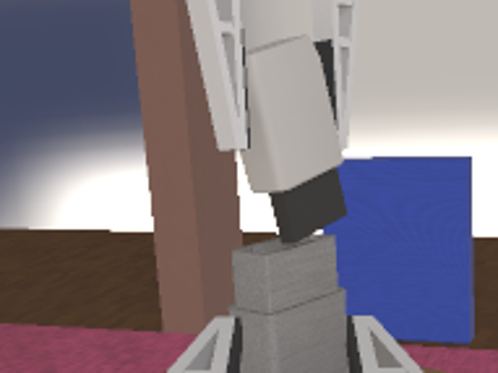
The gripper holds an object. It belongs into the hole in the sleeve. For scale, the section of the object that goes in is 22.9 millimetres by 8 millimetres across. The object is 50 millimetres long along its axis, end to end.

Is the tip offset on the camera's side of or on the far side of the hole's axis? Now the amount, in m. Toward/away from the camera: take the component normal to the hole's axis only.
Hard to tell from this view: probably between 0.0110 m to the camera's side and 0.0040 m to the far side. A closer look or another angle would help.
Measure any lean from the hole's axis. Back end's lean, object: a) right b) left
b
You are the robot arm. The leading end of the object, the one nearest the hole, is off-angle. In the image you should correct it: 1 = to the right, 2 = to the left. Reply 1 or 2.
2
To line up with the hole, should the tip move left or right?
left
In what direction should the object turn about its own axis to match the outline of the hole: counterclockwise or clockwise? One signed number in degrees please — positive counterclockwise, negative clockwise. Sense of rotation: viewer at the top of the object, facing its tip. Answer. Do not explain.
0
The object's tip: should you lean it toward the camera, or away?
toward
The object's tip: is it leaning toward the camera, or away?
away
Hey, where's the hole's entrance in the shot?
(284, 242)
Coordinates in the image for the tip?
(310, 229)
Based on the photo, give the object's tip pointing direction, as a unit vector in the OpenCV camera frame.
[0.23, 0.91, 0.33]
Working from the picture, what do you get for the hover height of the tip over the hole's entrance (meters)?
0.0039 m
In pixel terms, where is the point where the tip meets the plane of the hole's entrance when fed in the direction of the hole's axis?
(311, 243)
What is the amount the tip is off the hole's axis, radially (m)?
0.0079 m
